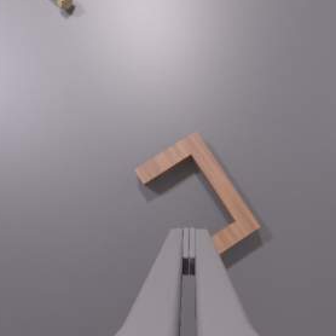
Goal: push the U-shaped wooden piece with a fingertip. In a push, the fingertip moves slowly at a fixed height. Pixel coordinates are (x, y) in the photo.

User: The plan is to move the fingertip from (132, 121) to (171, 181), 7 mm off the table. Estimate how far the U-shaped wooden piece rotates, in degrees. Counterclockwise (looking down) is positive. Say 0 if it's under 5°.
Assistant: 12
